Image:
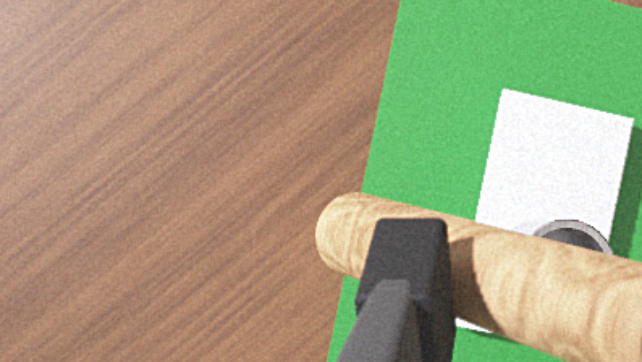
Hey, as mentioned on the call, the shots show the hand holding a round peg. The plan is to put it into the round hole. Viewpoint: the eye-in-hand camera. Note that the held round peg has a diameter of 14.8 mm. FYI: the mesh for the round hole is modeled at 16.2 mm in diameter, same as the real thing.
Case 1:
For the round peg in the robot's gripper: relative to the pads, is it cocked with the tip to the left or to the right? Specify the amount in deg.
38° left

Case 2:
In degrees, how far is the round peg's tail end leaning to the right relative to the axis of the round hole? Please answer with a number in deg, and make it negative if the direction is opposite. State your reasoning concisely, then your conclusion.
Tip at (350, 232)
50 mm back along its center line: (505, 281)
If it were straight, that would be at (329, 233)
The difference has a component of 175.1 px to the right
At about 7.31 px/mm, that's 175.1 / 7.31 = 24.0 mm
Its tail end leans asin(24.0 / 50) = 29° that way, so its tip points to the left
Answer: 29

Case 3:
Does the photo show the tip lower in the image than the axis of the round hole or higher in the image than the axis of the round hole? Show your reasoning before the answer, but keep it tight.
Tip at (350, 232), round hole at (566, 268)
Gap along the axis ≈ 12.6 mm
Pushed straight in, it lands at (354, 232)
Its miss has a component of 37.0 px toward the top of the picture
Scale that way ≈ 5.15 px/mm
Offset = 37.0 / 5.15 = 7.2 mm
Answer: higher

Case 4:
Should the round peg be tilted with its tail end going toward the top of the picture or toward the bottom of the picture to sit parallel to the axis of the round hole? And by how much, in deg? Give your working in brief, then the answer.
Tip at (350, 232)
50 mm back along its center line: (505, 281)
If it were straight, that would be at (329, 233)
The difference has a component of 50.1 px toward the bottom of the picture
At about 7.23 px/mm, that's 50.1 / 7.23 = 6.9 mm
Its tail end leans asin(6.9 / 50) = 8° that way, so its tip points toward the top of the picture
Answer: 8° up

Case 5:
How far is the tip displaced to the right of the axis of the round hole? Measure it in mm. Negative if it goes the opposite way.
-41.1

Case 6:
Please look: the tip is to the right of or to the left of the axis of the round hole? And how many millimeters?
41.1 mm left

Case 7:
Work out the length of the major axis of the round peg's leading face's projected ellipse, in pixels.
63

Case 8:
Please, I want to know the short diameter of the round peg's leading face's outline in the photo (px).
57

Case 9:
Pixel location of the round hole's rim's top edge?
(566, 227)

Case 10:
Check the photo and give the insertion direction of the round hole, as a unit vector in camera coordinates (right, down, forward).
[-0.16, -0.06, 0.99]

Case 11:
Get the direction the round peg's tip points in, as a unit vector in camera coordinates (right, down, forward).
[-0.61, -0.18, 0.77]

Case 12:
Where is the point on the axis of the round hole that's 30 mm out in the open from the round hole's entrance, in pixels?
(592, 275)
